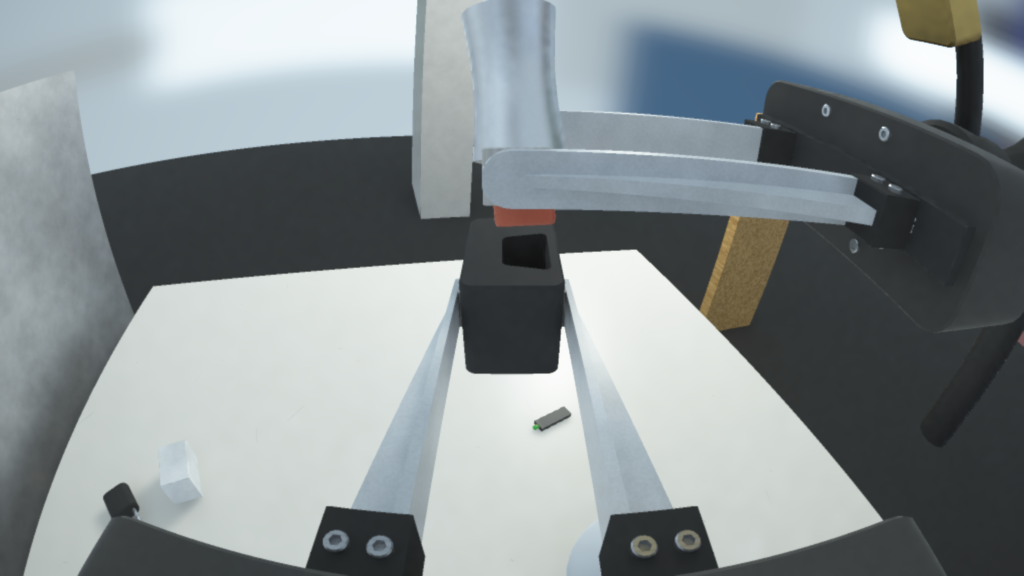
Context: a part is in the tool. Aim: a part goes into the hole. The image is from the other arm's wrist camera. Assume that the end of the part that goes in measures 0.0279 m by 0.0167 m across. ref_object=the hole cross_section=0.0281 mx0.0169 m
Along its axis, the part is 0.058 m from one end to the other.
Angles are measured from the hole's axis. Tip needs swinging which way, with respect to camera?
Away from the camera.

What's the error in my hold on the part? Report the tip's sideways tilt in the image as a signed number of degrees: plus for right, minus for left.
5°

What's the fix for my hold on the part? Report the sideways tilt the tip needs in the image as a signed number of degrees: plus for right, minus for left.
-5°

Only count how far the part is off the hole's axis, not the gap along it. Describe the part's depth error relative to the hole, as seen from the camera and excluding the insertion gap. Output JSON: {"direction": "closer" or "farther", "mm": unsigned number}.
{"direction": "closer", "mm": 20}

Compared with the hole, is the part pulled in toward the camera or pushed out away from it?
Pulled in
